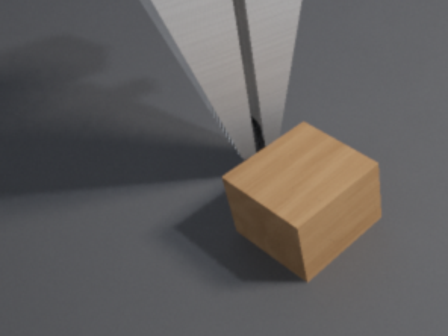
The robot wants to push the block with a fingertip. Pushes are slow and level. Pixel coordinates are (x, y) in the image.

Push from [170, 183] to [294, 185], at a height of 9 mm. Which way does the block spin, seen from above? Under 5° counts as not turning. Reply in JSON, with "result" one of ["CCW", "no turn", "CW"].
{"result": "CW"}

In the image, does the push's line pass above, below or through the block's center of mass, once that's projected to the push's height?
Above it

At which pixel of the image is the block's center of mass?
[305, 198]

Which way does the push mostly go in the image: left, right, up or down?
right
